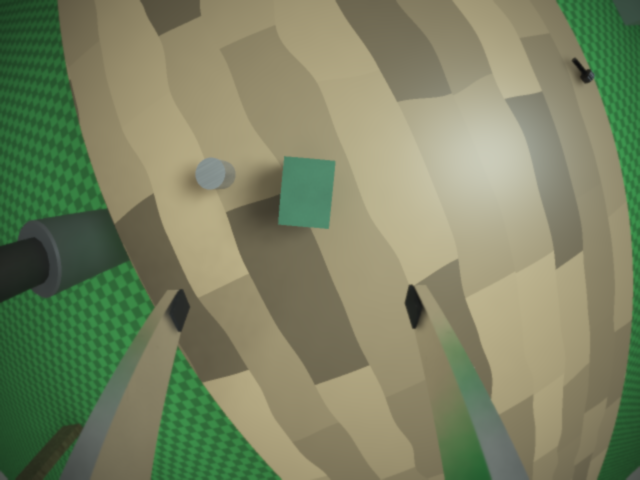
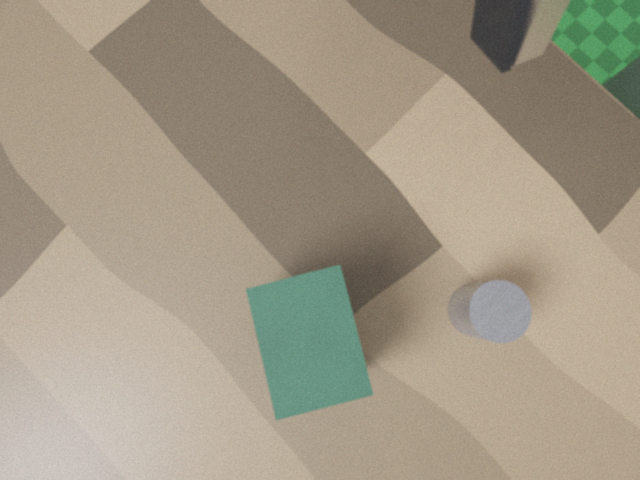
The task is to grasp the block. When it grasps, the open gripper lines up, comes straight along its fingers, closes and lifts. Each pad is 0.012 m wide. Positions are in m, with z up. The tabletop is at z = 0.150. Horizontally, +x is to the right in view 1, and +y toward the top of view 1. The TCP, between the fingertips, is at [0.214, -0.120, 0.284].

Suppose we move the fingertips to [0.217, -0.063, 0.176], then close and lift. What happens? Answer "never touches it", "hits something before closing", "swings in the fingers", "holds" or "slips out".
holds

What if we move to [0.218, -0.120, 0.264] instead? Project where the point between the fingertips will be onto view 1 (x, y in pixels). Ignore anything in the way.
[304, 284]

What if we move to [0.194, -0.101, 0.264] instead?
[253, 244]

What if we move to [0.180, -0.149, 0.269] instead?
[231, 339]

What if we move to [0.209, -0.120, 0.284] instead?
[281, 297]

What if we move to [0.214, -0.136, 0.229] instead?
[300, 290]

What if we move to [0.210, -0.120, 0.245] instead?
[290, 273]

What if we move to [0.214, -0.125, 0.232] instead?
[299, 274]

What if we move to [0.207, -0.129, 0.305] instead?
[273, 339]
